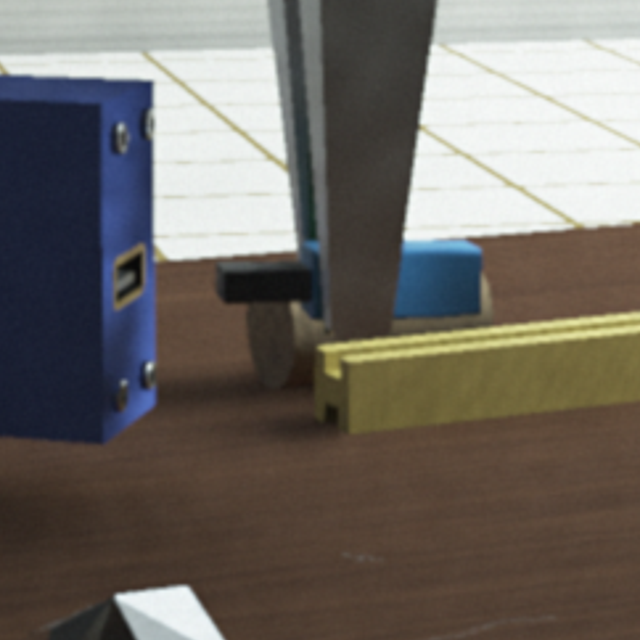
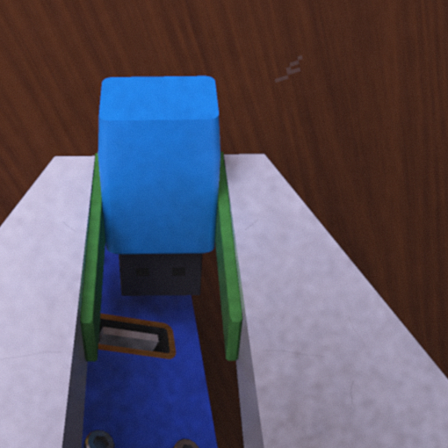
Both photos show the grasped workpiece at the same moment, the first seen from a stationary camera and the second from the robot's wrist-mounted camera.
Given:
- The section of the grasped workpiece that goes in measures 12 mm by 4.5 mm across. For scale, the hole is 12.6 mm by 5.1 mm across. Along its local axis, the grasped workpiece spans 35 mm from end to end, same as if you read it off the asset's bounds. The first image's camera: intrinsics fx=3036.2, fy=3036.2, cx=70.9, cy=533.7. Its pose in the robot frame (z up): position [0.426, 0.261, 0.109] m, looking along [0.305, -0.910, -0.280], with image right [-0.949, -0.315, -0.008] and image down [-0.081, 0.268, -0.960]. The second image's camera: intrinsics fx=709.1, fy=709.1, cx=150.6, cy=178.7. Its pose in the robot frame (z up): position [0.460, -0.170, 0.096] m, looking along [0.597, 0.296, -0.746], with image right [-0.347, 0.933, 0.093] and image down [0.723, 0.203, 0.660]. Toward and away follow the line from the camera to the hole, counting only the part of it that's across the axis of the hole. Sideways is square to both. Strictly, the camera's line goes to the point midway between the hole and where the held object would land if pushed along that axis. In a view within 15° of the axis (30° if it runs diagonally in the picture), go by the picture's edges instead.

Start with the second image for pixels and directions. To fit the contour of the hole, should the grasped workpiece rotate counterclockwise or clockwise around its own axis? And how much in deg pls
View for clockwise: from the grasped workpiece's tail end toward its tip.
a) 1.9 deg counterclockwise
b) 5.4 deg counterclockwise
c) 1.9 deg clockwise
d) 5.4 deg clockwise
b
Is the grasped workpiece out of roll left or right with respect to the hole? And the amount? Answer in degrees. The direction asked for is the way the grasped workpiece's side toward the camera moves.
Left, 5.4 deg
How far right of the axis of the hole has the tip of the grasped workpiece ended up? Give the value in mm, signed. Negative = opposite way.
0
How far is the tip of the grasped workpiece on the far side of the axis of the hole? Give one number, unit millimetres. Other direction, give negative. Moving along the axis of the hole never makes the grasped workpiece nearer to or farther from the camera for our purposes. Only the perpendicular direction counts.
0
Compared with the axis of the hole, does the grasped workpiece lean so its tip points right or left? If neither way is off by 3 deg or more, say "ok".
Right
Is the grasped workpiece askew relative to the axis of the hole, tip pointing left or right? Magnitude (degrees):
Right, 18.7 deg
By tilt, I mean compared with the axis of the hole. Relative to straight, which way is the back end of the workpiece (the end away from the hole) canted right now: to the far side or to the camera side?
Camera side
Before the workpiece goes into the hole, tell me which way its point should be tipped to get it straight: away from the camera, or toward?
Toward
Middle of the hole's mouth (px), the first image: (129, 276)
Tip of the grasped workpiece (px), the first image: (219, 283)
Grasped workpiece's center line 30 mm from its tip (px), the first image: (436, 278)
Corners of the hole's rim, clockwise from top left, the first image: (115, 266), (142, 249), (142, 285), (115, 303)
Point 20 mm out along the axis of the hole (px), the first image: (269, 284)
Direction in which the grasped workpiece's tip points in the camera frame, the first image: [-1.00, 0.03, -0.05]
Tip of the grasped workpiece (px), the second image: (160, 285)
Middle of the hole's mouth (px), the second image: (133, 335)
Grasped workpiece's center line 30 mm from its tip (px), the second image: (159, 130)
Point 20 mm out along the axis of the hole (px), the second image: (178, 255)
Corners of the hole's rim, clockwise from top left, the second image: (95, 317), (166, 328), (170, 354), (96, 343)
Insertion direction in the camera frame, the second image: [-0.35, 0.72, 0.60]
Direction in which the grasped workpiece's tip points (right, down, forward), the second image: [0.02, 0.75, 0.67]
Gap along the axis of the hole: 13 mm
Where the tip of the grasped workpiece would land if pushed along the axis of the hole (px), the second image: (132, 334)
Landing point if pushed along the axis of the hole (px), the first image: (129, 277)
